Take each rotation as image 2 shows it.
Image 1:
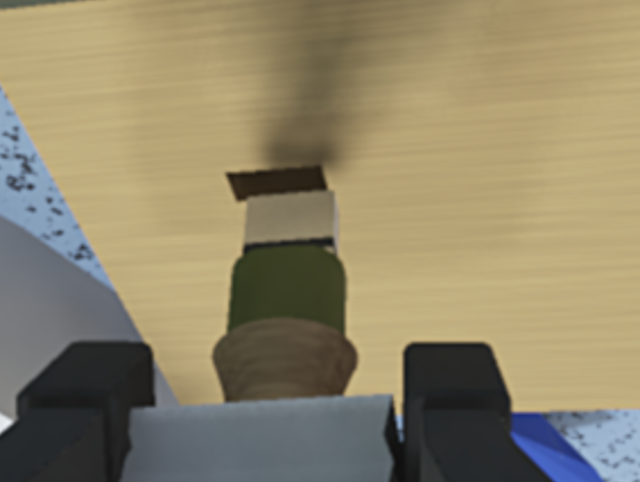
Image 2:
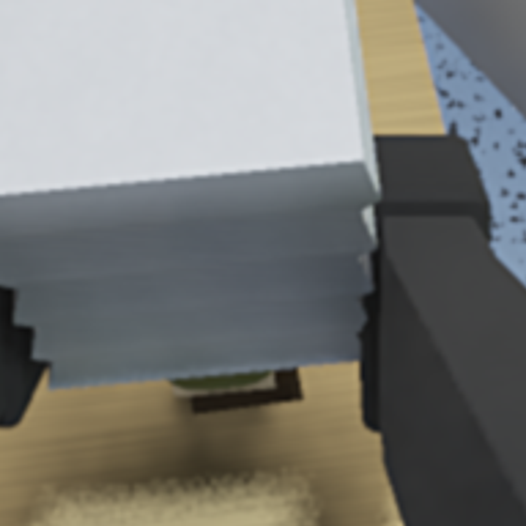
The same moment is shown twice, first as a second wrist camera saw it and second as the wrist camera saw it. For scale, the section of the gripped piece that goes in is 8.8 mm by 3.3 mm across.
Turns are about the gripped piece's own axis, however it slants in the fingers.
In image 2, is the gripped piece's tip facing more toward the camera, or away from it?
away
